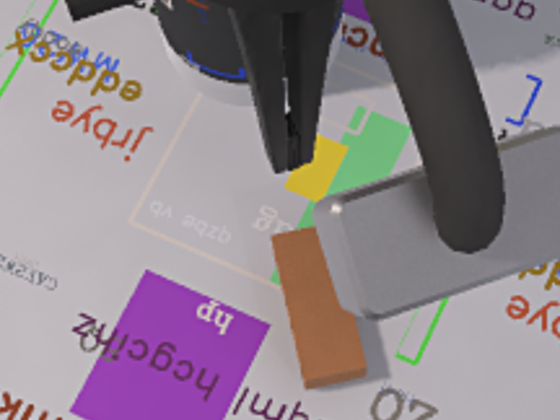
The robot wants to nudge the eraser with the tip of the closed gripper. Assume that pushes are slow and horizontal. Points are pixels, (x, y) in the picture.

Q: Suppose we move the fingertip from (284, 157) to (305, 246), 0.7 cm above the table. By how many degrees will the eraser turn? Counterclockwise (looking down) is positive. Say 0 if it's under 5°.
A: 0

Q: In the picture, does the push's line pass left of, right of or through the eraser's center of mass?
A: Through it

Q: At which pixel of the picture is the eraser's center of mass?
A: (318, 306)

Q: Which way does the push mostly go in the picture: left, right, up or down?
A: down
